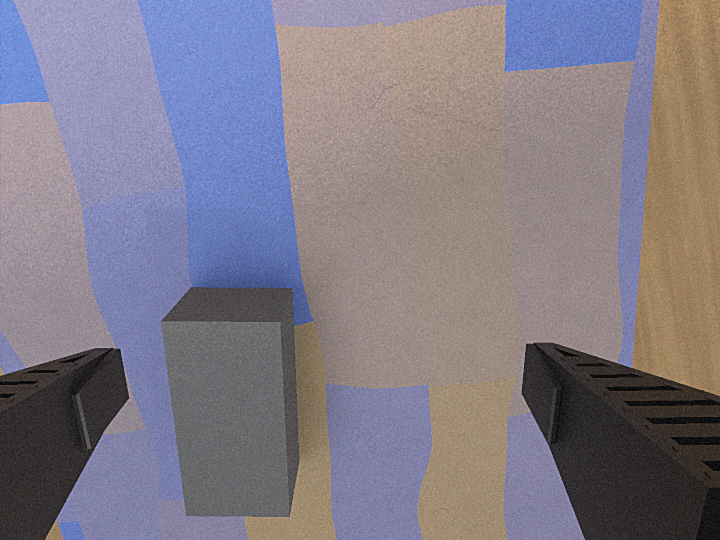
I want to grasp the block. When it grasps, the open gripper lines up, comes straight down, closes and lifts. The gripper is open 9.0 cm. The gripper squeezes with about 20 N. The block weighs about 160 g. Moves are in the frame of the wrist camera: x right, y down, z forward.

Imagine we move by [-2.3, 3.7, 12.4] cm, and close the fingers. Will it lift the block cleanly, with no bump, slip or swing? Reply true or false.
false
